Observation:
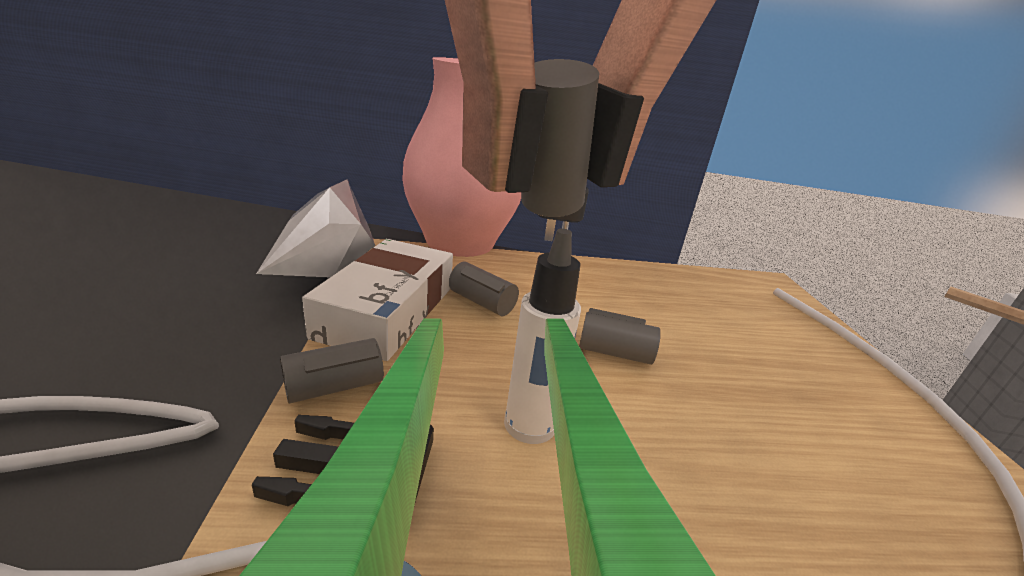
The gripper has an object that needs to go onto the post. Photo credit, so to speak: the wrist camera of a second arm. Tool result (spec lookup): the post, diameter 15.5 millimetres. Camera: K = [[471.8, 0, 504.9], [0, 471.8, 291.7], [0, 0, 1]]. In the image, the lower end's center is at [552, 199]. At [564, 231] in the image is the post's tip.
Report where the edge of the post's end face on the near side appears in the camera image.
[564, 233]
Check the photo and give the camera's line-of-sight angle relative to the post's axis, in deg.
70
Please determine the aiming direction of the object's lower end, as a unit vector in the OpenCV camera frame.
[0.02, 0.71, 0.70]
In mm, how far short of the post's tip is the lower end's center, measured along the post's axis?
10.8 mm
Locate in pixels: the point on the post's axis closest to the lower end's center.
[570, 197]
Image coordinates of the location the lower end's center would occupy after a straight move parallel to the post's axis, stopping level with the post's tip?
[547, 233]
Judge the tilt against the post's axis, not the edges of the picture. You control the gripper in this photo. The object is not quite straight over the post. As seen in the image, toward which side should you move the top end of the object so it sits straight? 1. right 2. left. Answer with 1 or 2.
1
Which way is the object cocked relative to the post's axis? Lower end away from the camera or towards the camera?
Away
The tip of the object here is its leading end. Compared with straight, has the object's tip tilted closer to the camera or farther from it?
Farther from the camera.
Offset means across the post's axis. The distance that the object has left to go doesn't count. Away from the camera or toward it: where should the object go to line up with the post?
Away from it
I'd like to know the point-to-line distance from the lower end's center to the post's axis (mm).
6.6
